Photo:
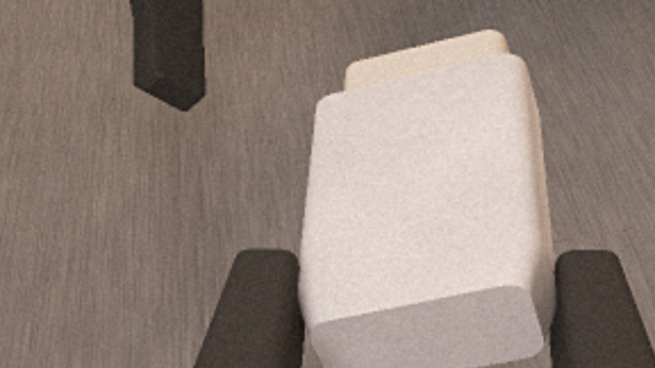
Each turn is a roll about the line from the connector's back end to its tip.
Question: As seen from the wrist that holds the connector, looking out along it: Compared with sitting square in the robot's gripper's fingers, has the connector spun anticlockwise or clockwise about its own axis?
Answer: Anticlockwise
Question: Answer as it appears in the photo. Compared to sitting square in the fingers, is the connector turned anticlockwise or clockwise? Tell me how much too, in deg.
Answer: Anticlockwise, 15.8°
